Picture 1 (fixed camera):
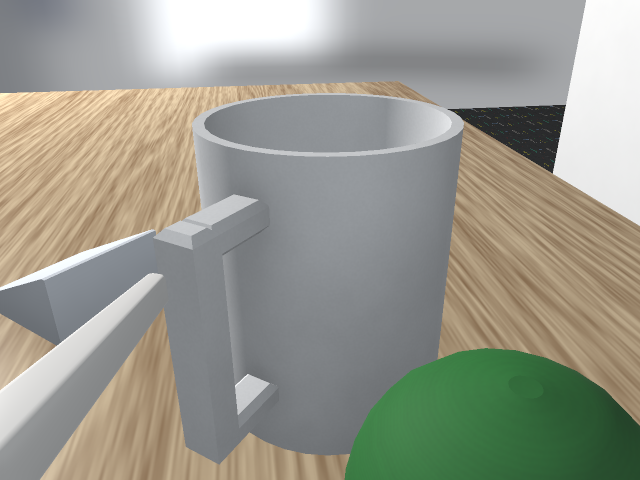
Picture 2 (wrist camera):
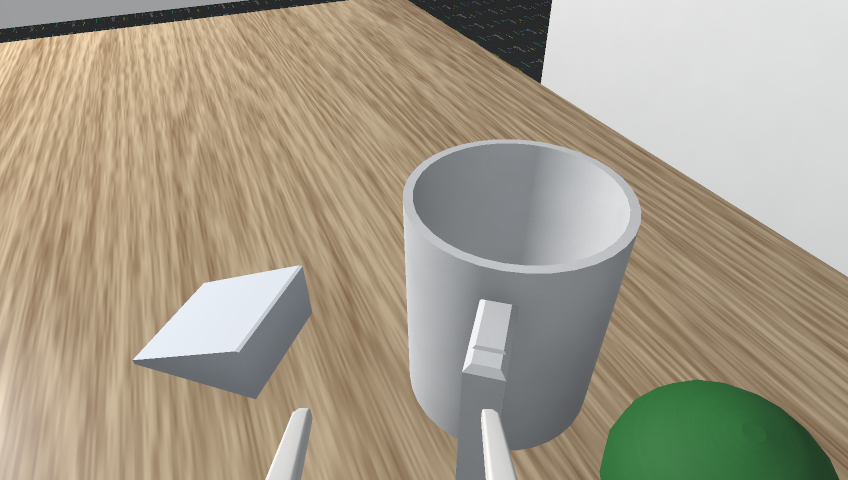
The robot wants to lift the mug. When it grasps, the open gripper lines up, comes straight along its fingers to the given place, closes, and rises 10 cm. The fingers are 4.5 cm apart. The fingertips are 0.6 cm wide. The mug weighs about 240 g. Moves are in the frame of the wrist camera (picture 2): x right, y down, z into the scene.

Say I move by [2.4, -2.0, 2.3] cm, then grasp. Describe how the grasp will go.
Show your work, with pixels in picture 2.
Open fingertips: [404, 325] and [550, 325]
Their height above the table: 7.9 cm
Way in: clear.
The fingers overlap it by 2.4 cm from their tips.
Width at the pads: 1.7 cm
Once gripped, the pads press on it head-on.
Weight: about 240 g
Center of mass: [502, 316]
The pads can hold that.
Answer: It's held firmly, and lifts cleanly.

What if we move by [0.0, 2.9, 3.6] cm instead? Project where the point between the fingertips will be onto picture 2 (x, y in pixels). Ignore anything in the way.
[402, 463]

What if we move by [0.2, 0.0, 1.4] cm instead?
[406, 397]

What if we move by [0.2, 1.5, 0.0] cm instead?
[402, 471]

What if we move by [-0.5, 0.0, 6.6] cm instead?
[391, 357]

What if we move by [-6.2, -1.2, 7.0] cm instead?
[251, 325]

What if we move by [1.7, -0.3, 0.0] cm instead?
[462, 403]
